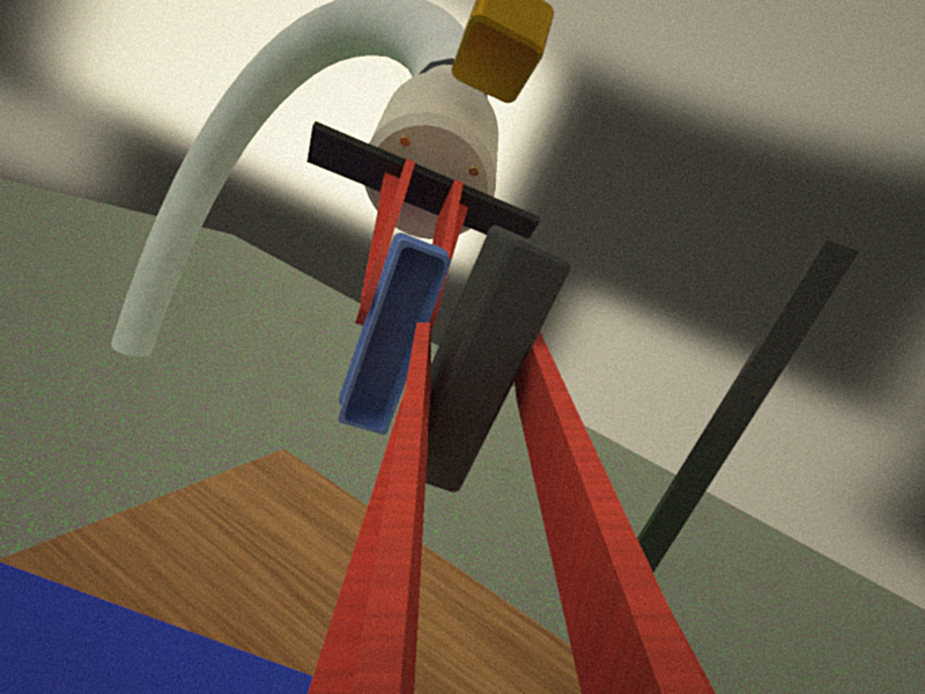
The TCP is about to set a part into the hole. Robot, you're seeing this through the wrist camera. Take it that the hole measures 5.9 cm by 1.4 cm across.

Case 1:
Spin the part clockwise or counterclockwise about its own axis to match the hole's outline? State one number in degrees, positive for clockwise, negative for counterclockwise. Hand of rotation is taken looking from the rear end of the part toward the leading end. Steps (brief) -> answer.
Across its leading end, its midline runs from (454, 317) to (488, 331)
Matched to the hole, that would run from (454, 317) to (488, 330)
So it's rolled about 1° clockwise
Answer: -1

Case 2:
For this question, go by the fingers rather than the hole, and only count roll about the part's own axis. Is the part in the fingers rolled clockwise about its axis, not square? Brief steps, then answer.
Across its leading end, its midline runs from (454, 317) to (488, 331)
Square in the fingers, that would run from (452, 324) to (490, 324)
So it's rolled about 22° clockwise
Answer: yes

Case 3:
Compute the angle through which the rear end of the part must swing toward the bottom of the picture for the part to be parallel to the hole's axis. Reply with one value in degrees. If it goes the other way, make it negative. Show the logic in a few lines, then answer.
Leading end at (471, 324)
30 mm back along its center line: (478, 358)
If it were straight, that would be at (494, 352)
The difference has a component of 6.3 px toward the bottom of the picture
At about 4.01 px/mm, that's 6.3 / 4.01 = 1.6 mm
Its rear end leans asin(1.6 / 30) = 3° that way, so its leading end points toward the top of the picture
Answer: -3

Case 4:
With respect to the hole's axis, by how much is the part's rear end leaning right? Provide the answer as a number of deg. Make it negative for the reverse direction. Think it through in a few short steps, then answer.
Leading end at (471, 324)
30 mm back along its center line: (478, 358)
If it were straight, that would be at (494, 352)
The difference has a component of 15.6 px left
At about 4.1 px/mm, that's 15.6 / 4.1 = 3.8 mm
Its rear end leans asin(3.8 / 30) = 7° that way, so its leading end points right
Answer: -7

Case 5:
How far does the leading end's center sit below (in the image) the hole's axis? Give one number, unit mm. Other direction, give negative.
-6.6

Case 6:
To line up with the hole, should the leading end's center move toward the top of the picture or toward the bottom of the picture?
down
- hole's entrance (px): (392, 343)
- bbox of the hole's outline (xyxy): [342, 244, 447, 431]
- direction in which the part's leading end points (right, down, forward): [-0.01, -0.33, 0.94]
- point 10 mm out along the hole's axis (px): (393, 352)
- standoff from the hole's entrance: 6.2 mm
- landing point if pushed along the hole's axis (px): (468, 320)
